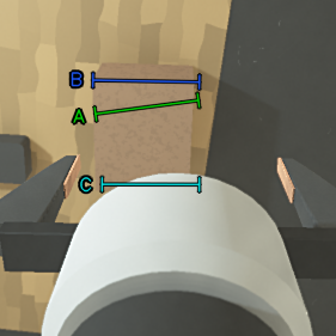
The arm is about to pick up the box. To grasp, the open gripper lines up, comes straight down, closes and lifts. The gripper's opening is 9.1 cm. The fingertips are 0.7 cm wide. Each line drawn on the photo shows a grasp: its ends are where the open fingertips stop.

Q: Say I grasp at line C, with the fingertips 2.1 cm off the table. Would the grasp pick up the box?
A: No
